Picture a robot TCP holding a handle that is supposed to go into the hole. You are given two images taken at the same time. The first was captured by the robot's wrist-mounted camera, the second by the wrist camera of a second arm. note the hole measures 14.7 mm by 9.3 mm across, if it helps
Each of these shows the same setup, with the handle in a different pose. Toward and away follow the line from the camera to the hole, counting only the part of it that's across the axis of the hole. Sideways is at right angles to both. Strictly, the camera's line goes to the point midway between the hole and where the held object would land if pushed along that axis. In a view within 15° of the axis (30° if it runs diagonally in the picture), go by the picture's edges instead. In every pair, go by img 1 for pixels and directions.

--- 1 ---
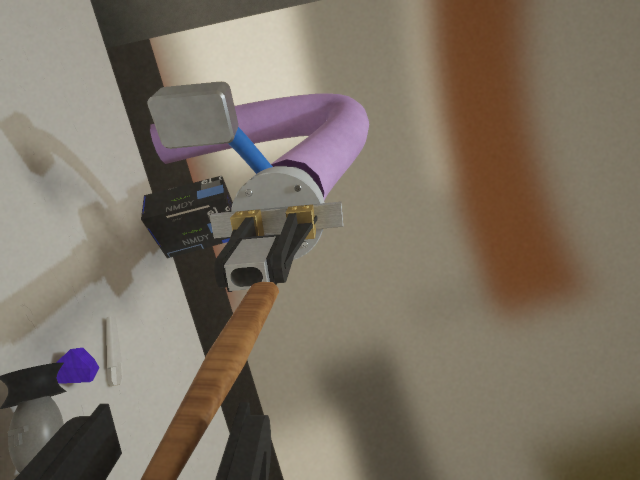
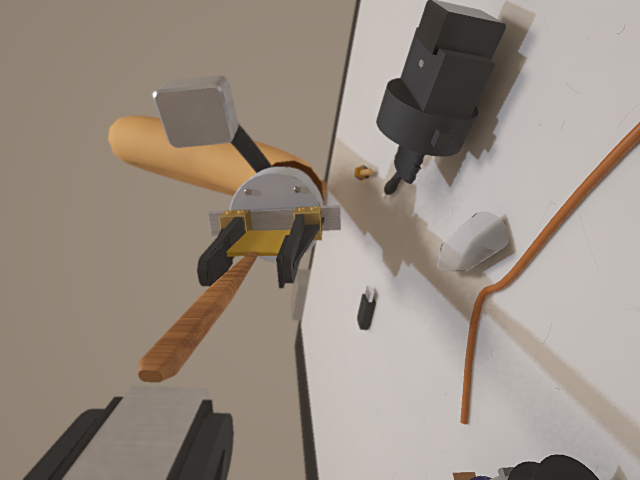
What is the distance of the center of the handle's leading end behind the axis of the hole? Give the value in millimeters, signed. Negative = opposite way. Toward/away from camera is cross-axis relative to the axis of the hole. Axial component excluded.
-5.5
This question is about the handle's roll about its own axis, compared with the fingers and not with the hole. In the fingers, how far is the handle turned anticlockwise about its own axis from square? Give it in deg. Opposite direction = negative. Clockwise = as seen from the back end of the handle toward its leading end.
0
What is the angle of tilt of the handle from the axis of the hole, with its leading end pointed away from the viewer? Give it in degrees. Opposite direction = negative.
-3

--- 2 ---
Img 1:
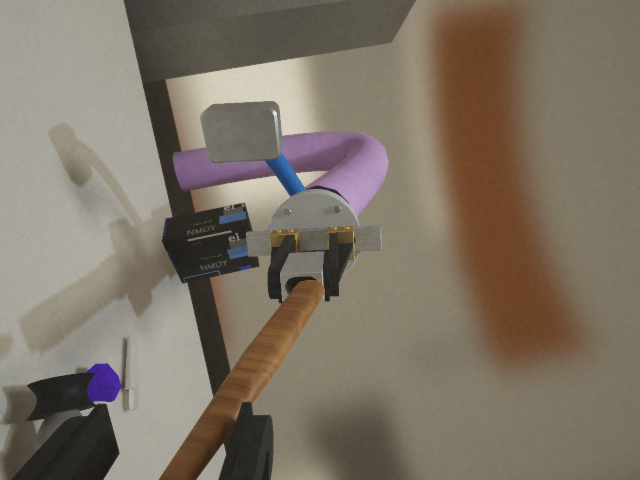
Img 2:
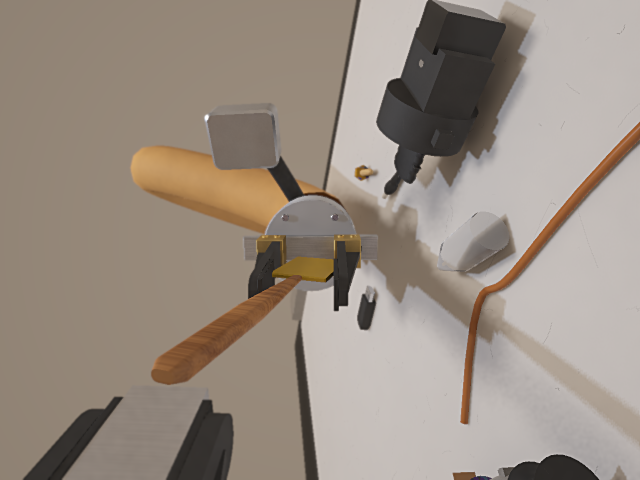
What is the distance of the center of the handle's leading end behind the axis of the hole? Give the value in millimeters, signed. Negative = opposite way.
-4.5
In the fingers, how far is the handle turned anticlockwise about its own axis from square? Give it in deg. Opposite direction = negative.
+1
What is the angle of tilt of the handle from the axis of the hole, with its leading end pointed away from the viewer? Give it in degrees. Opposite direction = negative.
-12

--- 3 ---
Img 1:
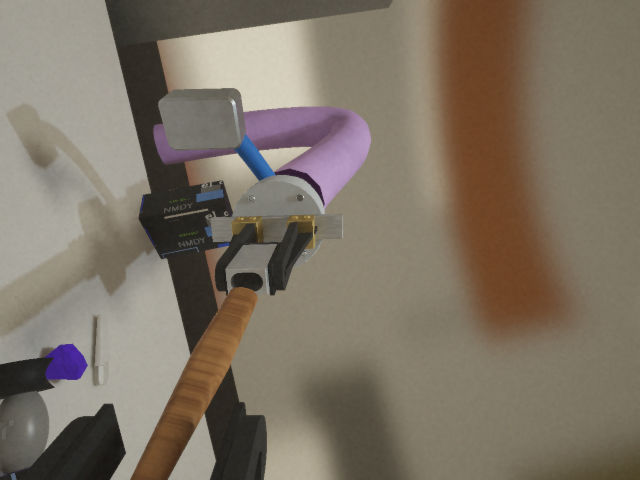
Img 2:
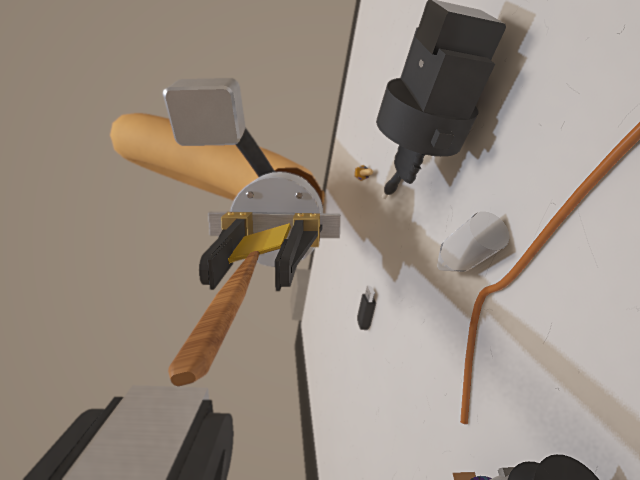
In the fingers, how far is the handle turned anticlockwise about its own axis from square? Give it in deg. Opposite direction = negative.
-18
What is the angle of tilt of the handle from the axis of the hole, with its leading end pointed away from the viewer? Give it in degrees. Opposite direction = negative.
0

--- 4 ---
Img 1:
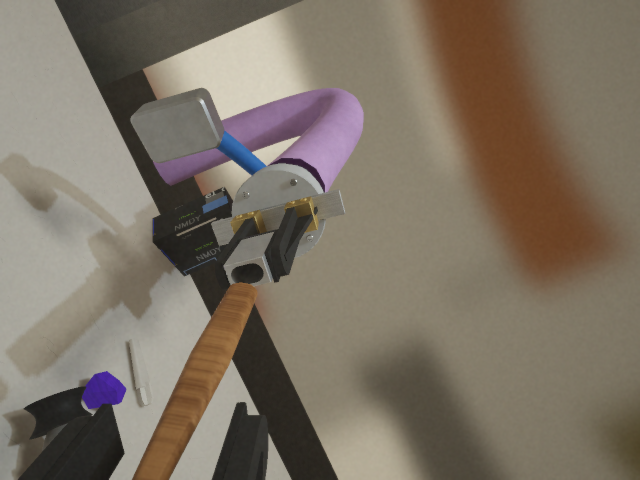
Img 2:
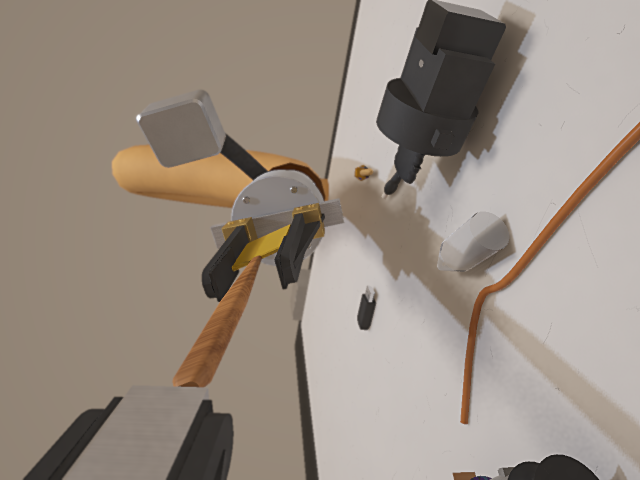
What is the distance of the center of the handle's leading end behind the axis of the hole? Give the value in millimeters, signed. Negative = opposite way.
+1.5
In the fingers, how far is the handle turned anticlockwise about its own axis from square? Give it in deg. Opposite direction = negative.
-13
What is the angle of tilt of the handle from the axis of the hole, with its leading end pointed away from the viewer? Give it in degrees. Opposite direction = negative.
0
